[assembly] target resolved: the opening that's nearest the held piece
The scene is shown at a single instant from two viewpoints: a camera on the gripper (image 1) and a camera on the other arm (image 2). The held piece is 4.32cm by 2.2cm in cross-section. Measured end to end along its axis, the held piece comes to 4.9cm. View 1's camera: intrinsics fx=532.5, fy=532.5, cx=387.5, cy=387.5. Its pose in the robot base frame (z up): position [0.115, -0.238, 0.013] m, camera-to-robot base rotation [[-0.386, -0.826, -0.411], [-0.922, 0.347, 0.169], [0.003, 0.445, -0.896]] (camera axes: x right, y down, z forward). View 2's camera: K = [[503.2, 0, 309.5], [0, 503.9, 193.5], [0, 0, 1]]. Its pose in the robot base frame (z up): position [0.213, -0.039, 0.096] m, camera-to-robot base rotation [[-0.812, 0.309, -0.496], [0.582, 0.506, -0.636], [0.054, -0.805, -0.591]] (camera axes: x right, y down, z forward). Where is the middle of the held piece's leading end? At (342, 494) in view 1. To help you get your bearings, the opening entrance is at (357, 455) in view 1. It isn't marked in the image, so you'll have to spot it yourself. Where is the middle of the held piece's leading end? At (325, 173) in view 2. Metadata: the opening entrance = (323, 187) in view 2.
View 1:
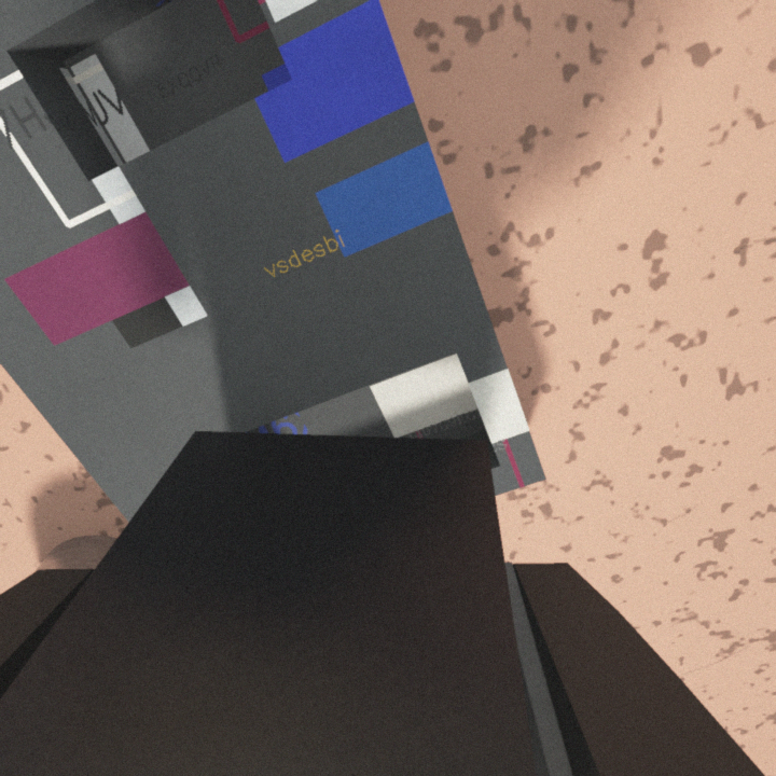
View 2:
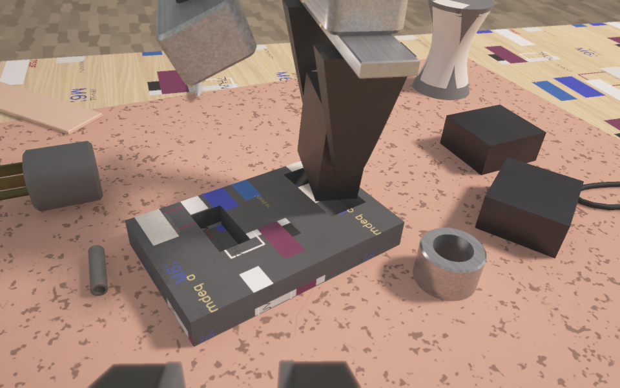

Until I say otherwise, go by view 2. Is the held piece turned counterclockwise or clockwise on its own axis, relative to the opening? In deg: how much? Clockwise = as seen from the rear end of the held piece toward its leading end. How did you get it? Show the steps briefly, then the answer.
Across its leading end, its midline runs from (305, 174) to (345, 172)
Matched to the opening, that would run from (309, 179) to (341, 167)
So it's rolled about 22° clockwise
Final answer: clockwise, 22°
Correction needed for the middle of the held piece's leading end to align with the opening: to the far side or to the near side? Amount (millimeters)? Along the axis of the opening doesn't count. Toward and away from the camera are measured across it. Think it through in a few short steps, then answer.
View 2: leading end at (325, 173), opening at (323, 187)
View 1: leading end at (342, 494), opening at (357, 455)
Let g be the gap along the axis, d the offset away from view 2's camera, and s the offset to the right in view 2
s ≈ 0.5 mm
In view 2 it looks 7.8 mm out along the axis: 0.81 g + 0.58 d = 7.8
In view 1 it looks -1.9 mm across the axis (right is positive): 0.98 d - 0.2 s = -1.9
Solving: g = 10.9 mm, d = -1.8 mm
Final answer: far side, 1.8 mm
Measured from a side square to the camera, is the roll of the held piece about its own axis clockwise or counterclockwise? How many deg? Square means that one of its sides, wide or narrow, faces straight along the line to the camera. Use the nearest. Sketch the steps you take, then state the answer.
Across its leading end, its midline runs from (305, 174) to (345, 172)
Square to the camera, that would run from (305, 170) to (346, 176)
So it's rolled about 21° counterclockwise
Final answer: counterclockwise, 21°
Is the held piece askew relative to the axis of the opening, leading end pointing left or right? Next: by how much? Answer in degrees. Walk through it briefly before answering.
Leading end at (325, 173)
10 mm back along its center line: (328, 158)
If it were straight, that would be at (327, 157)
The difference has a component of 1.2 px right
At about 1.91 px/mm, that's 1.2 / 1.91 = 0.6 mm
Its rear end leans asin(0.6 / 10) = 3° that way, so its leading end points left
Final answer: left, 3°
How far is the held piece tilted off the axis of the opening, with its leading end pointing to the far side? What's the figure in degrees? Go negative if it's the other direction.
+4
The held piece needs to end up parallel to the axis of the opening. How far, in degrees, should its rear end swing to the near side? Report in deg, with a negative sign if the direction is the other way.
-4
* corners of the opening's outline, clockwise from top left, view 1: (211, 445), (456, 352), (500, 465), (276, 541)
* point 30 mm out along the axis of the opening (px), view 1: (346, 590)
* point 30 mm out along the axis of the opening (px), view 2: (327, 140)
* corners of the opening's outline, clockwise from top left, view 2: (283, 174), (316, 163), (366, 202), (331, 216)
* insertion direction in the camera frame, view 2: [-0.05, 0.80, 0.59]
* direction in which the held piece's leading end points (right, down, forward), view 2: [-0.11, 0.76, 0.65]
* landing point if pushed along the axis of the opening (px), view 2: (324, 189)
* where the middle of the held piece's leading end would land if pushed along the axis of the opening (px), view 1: (346, 455)
